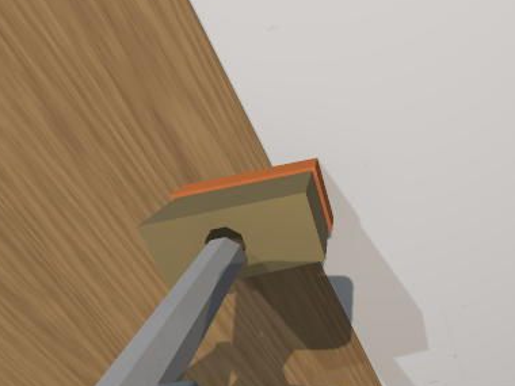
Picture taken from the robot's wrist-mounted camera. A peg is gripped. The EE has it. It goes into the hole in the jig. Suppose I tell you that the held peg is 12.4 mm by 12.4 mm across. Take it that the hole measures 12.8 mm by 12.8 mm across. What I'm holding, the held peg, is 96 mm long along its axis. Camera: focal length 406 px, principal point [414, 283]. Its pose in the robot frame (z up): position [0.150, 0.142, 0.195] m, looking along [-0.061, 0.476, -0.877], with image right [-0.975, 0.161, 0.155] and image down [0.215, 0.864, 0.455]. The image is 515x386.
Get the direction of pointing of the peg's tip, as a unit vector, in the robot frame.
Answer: [0.00, 0.00, -1.00]
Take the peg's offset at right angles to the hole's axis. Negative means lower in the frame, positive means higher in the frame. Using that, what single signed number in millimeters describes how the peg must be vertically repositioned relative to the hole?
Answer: +2.1 mm
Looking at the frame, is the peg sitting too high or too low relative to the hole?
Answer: Too low
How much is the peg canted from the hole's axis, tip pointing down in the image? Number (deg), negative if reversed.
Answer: 0
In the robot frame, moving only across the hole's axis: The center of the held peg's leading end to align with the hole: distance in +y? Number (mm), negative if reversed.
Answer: -2.1
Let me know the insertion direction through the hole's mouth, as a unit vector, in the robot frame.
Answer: [0.00, 0.00, -1.00]
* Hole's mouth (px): [225, 245]
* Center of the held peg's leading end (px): [225, 255]
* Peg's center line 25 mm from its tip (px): [203, 289]
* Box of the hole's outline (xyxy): [205, 227, 245, 262]
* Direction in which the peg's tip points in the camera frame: [-0.16, -0.45, 0.88]
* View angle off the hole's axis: 26 degrees
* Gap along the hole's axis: 4.2 mm
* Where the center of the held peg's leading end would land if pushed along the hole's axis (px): [228, 250]
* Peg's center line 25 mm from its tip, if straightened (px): [203, 289]
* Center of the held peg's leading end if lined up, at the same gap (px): [222, 249]
